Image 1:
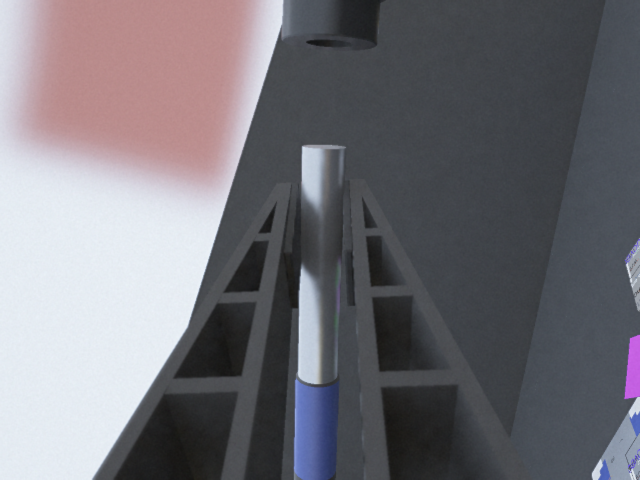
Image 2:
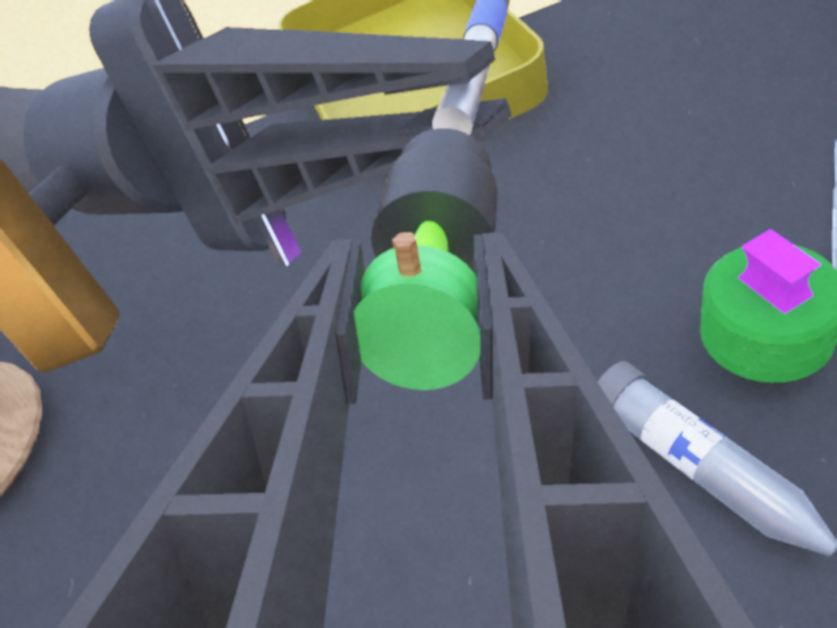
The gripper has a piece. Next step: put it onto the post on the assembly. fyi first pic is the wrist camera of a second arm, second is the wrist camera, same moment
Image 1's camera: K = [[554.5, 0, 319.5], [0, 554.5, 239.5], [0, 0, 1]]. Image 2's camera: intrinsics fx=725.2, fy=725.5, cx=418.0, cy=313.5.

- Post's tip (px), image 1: (324, 146)
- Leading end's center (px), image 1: (329, 43)
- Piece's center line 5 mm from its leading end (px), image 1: (330, 19)
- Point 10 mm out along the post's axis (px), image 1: (325, 100)
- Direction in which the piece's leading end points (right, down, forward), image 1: [-0.06, 0.98, 0.19]
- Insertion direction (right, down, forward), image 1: [-0.03, 0.97, 0.25]
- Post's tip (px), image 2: (452, 125)
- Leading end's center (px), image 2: (445, 169)
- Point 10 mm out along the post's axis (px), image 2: (445, 144)
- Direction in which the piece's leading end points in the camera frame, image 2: [0.12, -0.66, 0.75]
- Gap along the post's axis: 22.0 mm
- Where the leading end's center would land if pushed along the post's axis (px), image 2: (459, 125)
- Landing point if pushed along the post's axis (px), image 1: (326, 146)

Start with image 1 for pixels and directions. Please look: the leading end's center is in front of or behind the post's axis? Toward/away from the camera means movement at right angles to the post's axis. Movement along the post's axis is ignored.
Behind

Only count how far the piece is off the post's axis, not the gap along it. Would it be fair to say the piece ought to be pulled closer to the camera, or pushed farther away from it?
pulled

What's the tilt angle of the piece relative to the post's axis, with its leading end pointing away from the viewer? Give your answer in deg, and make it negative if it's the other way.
-4

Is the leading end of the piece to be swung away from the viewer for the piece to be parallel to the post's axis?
Yes

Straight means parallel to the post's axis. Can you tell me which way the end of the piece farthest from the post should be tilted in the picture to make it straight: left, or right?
Left
